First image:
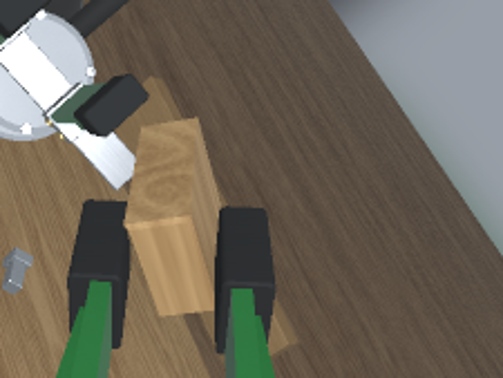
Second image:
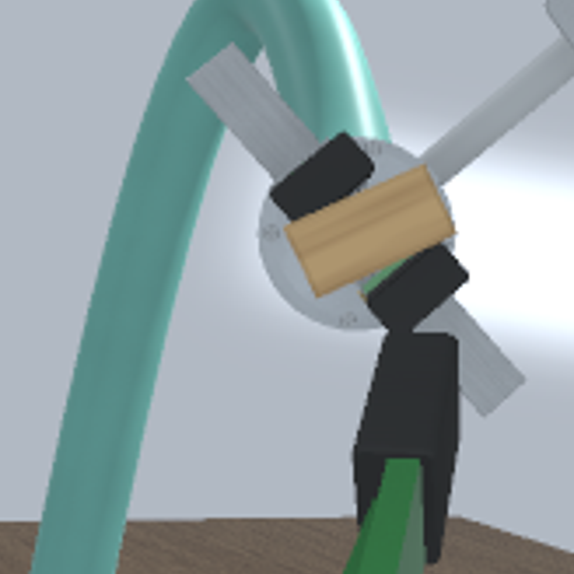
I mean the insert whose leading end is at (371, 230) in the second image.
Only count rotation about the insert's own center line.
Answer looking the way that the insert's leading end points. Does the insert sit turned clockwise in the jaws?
No
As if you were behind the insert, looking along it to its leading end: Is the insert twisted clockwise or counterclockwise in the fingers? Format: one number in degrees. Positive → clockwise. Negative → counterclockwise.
-16
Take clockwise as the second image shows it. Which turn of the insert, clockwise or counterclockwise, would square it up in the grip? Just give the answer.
Counterclockwise
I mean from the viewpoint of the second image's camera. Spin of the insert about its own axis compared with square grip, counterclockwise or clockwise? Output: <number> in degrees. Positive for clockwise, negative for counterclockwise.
16
